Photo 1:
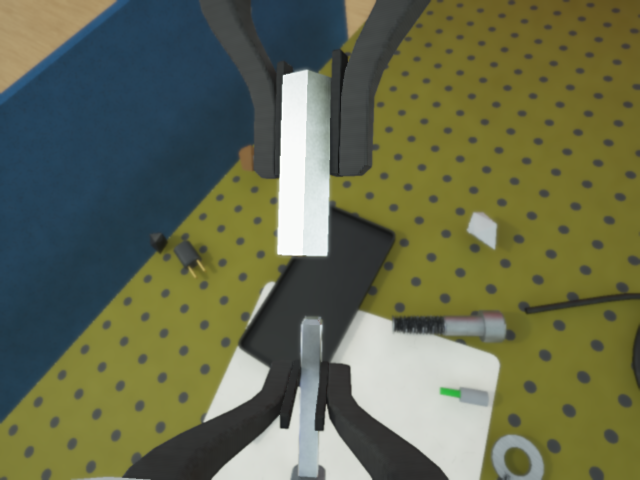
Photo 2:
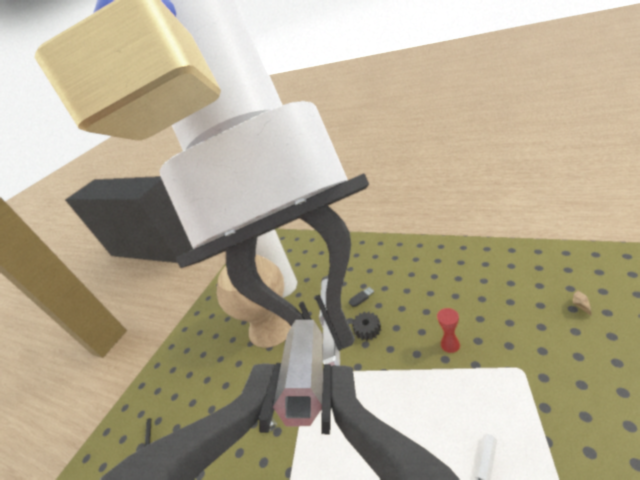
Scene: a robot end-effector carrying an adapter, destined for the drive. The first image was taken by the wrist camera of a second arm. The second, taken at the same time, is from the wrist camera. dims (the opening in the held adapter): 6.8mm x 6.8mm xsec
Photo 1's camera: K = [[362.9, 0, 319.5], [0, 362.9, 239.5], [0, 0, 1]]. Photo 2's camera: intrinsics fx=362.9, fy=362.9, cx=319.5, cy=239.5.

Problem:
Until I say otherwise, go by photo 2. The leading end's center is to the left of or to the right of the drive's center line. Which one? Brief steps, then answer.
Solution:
Leading end at (304, 333), drive at (331, 366)
Gap along the axis ≈ 22.3 mm
Pushed straight on, it lands at (307, 312)
Its miss has a component of 26.1 px to the left
Scale that way ≈ 2.26 px/mm
Offset = 26.1 / 2.26 = 11.5 mm
So: Left
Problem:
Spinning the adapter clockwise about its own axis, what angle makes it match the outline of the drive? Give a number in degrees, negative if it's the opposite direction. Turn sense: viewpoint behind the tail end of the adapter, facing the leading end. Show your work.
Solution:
Across its leading end, its midline runs from (288, 333) to (321, 333)
Matched to the drive, that would run from (289, 339) to (319, 327)
So it's rolled about 24° clockwise
So: -24
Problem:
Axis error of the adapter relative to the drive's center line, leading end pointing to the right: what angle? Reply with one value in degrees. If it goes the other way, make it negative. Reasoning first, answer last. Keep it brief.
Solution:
Leading end at (304, 333)
30 mm back along its center line: (300, 380)
If it were straight, that would be at (298, 376)
The difference has a component of 2.4 px to the right
At about 3.38 px/mm, that's 2.4 / 3.38 = 0.7 mm
Its tail end leans asin(0.7 / 30) = 1° that way, so its leading end points to the left
So: -1
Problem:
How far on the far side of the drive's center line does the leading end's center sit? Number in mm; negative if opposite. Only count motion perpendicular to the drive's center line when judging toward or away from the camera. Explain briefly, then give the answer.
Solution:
Photo 2: leading end at (304, 333), drive at (331, 366)
Photo 1: leading end at (302, 255), drive at (312, 317)
Let g be the gap along the axis, d the offset away from photo 2's camera, and s the offset to the right in photo 2
s ≈ -11.5 mm
In photo 2 it looks -11.5 mm out along the axis: 0.48 g + 0.88 d + 0.06 s = -11.5
In photo 1 it looks 14.8 mm out along the axis: 0.97 g + 0.22 d + 0.13 s = 14.8
Solving: g = 22.4 mm, d = -24.5 mm
So: -24.5
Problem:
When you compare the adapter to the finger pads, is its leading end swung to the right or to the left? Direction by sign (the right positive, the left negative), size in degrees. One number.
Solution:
-2
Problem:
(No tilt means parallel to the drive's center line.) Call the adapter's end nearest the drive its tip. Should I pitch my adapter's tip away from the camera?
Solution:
Yes.
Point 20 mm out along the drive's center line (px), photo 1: (313, 255)
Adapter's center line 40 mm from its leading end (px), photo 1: (307, 91)
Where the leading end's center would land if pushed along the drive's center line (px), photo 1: (300, 346)
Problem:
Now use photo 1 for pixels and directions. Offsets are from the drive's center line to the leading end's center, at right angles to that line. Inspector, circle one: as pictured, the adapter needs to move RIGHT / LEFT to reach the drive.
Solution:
Right
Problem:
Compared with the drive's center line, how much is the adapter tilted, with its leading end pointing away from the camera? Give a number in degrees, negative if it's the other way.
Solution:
-3
